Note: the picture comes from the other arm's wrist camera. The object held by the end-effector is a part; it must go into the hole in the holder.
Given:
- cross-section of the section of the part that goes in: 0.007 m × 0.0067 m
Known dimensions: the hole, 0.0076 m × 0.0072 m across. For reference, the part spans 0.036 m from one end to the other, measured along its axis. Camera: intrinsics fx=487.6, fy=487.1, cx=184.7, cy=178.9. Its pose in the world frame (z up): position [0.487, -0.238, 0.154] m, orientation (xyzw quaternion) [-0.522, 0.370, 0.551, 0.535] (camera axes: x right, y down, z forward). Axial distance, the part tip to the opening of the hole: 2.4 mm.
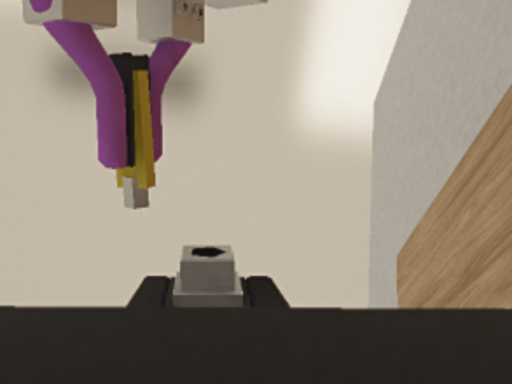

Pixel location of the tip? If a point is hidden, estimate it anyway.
(138, 206)

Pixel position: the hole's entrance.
(207, 251)

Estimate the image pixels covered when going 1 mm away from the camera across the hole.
1.5

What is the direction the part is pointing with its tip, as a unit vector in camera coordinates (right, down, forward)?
[0.06, 0.98, 0.17]

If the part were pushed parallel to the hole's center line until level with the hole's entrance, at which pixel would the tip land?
(138, 214)

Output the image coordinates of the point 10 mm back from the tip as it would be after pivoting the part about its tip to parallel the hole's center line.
(137, 170)

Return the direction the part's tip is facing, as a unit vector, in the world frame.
[-0.98, 0.02, -0.18]

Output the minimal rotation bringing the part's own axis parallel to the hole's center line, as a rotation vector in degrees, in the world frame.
[0, 3, 1]

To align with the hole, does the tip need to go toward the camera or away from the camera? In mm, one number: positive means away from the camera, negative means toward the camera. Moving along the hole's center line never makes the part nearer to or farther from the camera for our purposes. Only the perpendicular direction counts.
-35.4

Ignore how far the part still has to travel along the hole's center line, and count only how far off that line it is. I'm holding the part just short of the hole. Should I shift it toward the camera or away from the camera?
I should shift it toward the camera.

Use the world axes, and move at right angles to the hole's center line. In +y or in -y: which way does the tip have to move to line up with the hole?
-y

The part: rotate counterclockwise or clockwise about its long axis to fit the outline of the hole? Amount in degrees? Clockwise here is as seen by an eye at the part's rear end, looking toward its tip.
Unclear from this view: probably between 23° counterclockwise and 55° counterclockwise. A closer look or another angle would help.

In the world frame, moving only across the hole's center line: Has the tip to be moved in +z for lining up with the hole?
No
